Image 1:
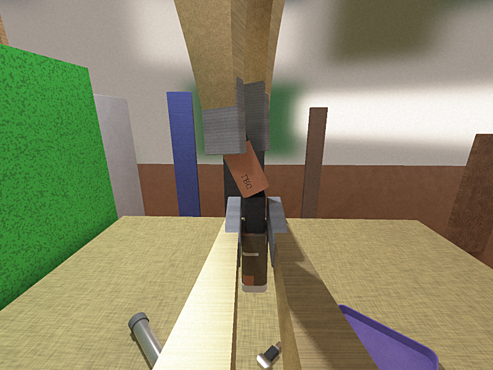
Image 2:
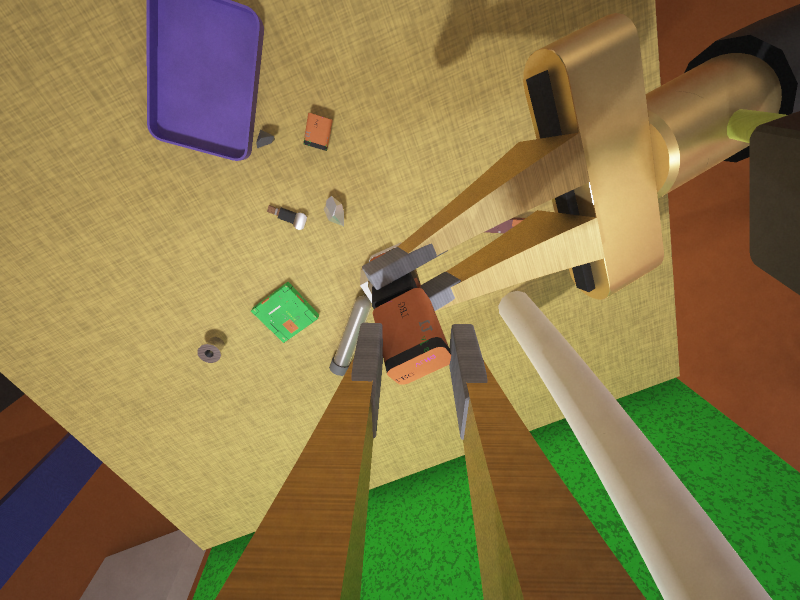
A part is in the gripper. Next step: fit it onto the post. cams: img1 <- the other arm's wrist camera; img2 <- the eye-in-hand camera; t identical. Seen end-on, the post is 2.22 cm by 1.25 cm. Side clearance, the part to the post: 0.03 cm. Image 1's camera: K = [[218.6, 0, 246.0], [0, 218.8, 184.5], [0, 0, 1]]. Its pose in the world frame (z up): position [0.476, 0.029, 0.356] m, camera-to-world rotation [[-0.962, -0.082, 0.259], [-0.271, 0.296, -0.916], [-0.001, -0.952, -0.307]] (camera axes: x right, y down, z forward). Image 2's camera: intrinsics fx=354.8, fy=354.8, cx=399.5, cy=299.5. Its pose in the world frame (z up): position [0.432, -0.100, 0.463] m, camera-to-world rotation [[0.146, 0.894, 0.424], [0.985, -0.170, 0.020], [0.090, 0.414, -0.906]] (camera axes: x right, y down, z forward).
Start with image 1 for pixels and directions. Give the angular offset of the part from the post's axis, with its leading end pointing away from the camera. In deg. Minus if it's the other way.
1

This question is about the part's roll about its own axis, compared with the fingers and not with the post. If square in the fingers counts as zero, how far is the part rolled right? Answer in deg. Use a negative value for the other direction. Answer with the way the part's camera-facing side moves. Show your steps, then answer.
Across its leading end, its midline runs from [241, 193] to [266, 181]
Square in the fingers, that would run from [242, 190] to [266, 183]
So it's rolled about 26° right
=> 26

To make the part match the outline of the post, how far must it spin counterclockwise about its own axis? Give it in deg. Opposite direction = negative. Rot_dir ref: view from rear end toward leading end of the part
-6

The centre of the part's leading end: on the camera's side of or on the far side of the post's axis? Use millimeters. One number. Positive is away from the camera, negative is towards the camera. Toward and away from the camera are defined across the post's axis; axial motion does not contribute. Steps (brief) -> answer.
Image 1: leading end at [254, 187], post at [254, 192]
Image 2: leading end at [401, 307], post at [396, 304]
Let g be the gap along the axis, d the offset away from image 1's camera, and s the offset to the right in image 1
s ≈ -0.4 mm
In image 1 it looks 2.9 mm out along the axis: 0.95 g + 0.31 d = 2.9
In image 2 it looks 2.3 mm across the axis (right is positive): -0.96 d - 0.28 s = 2.3
Solving: g = 3.8 mm, d = -2.3 mm
=> -2.3

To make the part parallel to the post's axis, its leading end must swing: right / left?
left

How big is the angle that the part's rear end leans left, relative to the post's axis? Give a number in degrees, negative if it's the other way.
24

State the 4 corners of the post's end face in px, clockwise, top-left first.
[245, 187], [263, 187], [266, 197], [244, 197]

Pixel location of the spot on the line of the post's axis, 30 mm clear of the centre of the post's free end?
[255, 144]

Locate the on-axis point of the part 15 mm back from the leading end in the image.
[244, 165]

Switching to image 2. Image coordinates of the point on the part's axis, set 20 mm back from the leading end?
[412, 340]

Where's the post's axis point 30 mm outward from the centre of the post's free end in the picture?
[400, 337]

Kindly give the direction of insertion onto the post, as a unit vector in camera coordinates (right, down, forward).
[-0.06, -0.43, 0.90]

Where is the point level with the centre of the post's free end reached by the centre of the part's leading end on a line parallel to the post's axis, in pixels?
[401, 303]

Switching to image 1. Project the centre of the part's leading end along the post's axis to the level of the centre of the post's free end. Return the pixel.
[254, 193]

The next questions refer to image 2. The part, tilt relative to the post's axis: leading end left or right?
left

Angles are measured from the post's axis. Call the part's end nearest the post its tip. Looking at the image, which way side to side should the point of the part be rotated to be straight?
Right

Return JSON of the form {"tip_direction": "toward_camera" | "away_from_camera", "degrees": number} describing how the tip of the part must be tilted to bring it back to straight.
{"tip_direction": "away_from_camera", "degrees": 23}

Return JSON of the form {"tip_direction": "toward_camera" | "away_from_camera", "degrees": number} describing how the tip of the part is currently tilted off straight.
{"tip_direction": "toward_camera", "degrees": 23}
